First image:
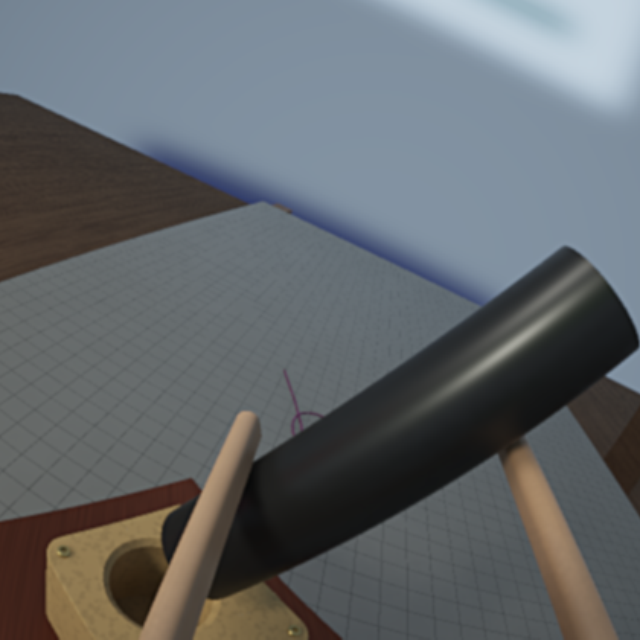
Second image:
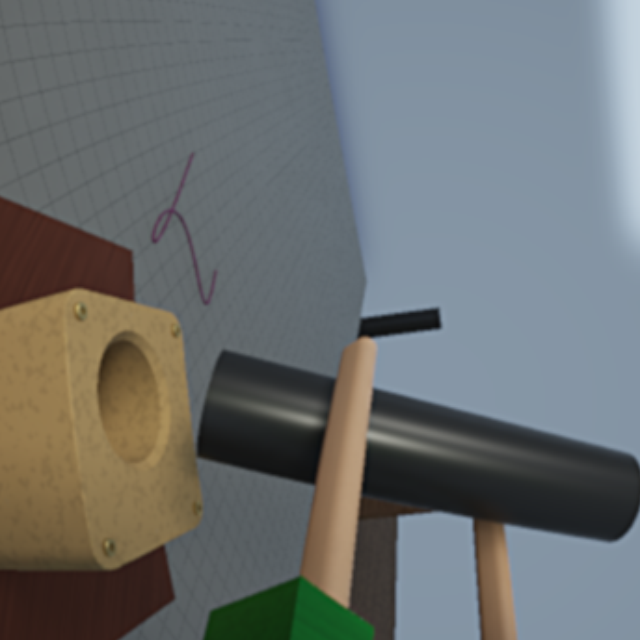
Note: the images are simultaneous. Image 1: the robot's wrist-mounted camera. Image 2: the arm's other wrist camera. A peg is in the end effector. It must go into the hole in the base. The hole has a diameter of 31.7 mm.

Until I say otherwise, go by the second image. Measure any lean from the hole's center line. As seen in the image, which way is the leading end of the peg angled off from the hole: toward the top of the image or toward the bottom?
top
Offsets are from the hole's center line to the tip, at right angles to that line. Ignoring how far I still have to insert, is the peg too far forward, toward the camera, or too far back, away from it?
It's too far back.
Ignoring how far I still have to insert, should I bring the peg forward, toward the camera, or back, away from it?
I should bring it forward.
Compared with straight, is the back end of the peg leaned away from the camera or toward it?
Away from the camera
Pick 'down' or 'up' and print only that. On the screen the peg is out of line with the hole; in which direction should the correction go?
up
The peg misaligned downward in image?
Yes
